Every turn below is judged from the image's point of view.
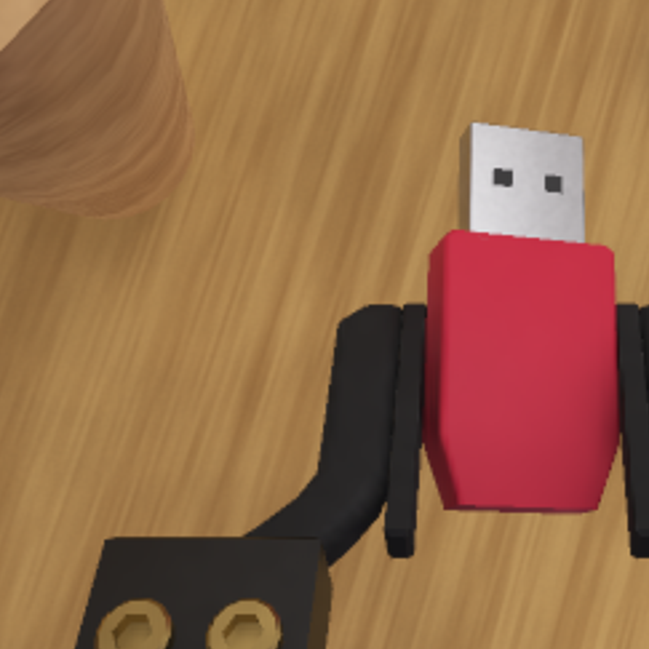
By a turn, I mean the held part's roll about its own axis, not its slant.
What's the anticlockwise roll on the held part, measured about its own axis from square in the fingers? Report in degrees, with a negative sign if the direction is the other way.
-17.6
